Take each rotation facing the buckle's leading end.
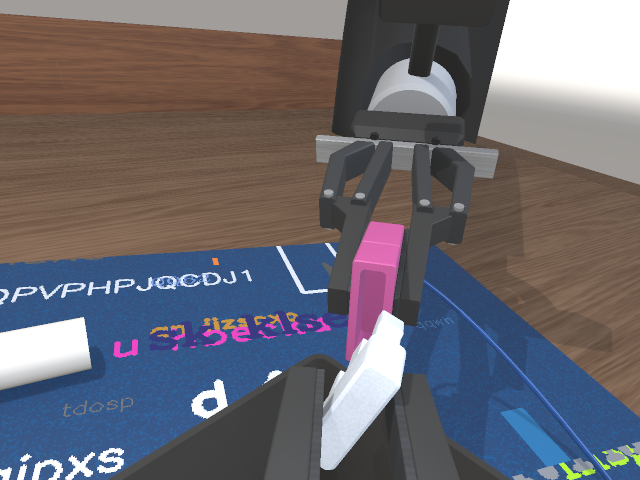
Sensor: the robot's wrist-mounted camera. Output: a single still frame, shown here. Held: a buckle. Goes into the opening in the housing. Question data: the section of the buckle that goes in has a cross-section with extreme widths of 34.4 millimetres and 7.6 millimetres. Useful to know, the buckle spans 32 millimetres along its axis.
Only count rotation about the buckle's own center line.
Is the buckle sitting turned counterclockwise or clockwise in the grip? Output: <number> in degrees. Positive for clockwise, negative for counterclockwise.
-25
